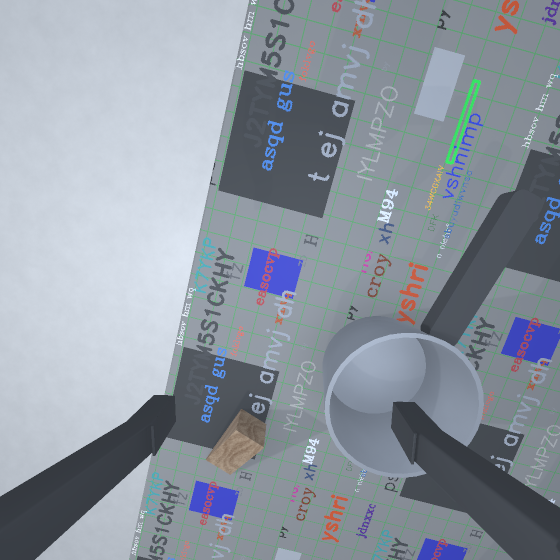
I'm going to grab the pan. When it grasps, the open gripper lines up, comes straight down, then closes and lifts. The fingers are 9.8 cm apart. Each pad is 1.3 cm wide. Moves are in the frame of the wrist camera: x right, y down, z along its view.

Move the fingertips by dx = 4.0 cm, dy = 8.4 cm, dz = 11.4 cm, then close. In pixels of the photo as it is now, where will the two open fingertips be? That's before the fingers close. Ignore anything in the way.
[271, 444] and [385, 448]

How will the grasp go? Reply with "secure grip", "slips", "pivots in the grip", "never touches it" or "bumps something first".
bumps something first
